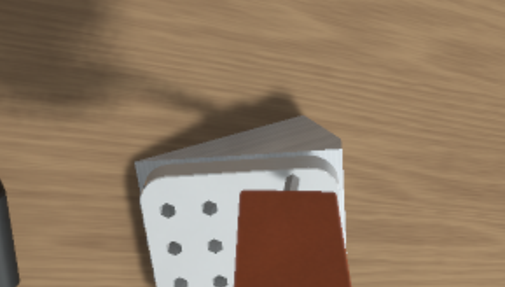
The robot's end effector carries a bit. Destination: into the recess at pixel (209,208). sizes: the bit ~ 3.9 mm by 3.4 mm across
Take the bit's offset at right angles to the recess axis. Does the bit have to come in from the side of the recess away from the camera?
No

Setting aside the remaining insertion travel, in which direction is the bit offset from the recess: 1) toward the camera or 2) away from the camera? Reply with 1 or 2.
1

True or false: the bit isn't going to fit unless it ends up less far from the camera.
False

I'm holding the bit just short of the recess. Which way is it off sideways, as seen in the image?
Right.

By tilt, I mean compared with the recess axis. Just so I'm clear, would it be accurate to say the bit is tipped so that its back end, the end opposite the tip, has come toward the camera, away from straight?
Yes

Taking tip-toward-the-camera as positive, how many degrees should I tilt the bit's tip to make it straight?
8.1 degrees

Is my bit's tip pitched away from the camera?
Yes.
